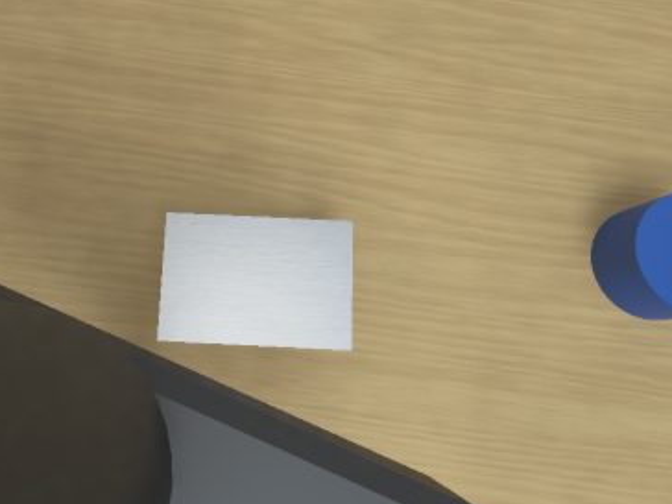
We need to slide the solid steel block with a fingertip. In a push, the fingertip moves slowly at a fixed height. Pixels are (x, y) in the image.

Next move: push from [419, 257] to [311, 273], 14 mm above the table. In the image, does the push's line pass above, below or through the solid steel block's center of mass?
Through it

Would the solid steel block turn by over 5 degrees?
No.
